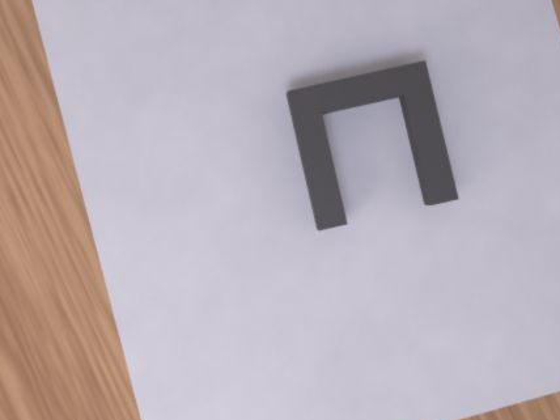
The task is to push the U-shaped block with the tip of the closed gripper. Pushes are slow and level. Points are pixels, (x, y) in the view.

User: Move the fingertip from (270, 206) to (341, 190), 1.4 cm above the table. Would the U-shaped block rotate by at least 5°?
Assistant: Yes
